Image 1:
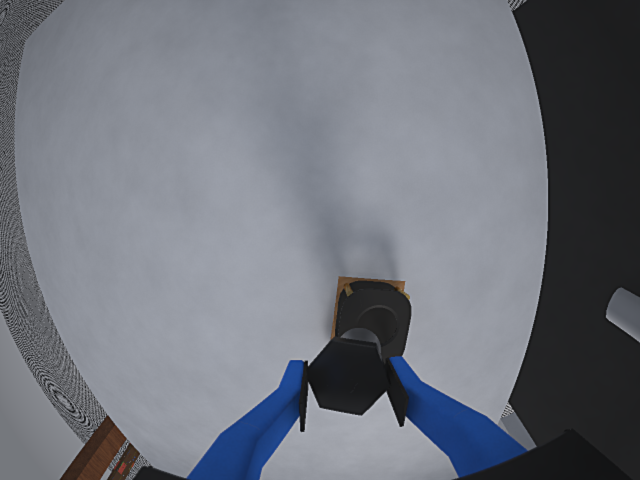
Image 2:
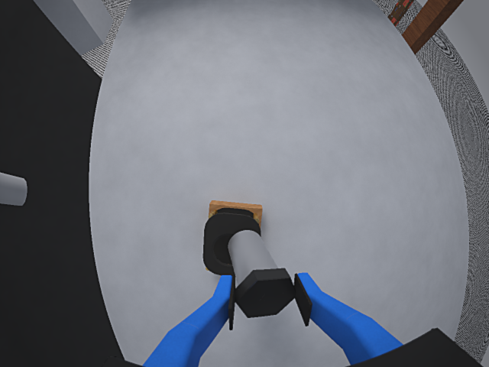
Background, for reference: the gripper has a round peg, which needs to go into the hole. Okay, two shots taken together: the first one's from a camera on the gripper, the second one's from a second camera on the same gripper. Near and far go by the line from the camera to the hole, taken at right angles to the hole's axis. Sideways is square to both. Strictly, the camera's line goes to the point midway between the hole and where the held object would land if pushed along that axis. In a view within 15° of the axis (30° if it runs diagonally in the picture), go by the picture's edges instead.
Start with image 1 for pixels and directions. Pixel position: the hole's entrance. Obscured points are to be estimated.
[377, 327]
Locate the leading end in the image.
[358, 348]
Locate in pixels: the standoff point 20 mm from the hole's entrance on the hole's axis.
[383, 337]
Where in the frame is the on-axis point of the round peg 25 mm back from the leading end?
[355, 357]
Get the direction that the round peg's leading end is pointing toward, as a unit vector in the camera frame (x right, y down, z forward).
[0.24, 0.18, 0.95]
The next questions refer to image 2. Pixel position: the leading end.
[245, 245]
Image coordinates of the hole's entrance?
[229, 250]
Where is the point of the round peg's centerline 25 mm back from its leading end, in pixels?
[252, 261]
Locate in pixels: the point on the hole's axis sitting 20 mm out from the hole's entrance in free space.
[227, 258]
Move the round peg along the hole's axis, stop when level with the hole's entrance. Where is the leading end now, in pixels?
[245, 240]
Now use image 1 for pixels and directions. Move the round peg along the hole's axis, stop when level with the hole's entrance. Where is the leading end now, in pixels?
[356, 340]
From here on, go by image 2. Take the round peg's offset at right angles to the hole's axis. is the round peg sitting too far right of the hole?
yes
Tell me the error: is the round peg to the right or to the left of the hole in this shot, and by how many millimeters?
To the right, 14 millimeters
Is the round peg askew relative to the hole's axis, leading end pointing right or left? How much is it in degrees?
14° left
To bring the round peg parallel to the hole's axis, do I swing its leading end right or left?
right
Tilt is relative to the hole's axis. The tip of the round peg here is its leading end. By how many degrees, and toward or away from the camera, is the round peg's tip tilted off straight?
11 degrees, toward the camera.
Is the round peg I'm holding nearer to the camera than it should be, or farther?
It's nearer than it should be.
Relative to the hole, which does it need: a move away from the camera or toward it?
away
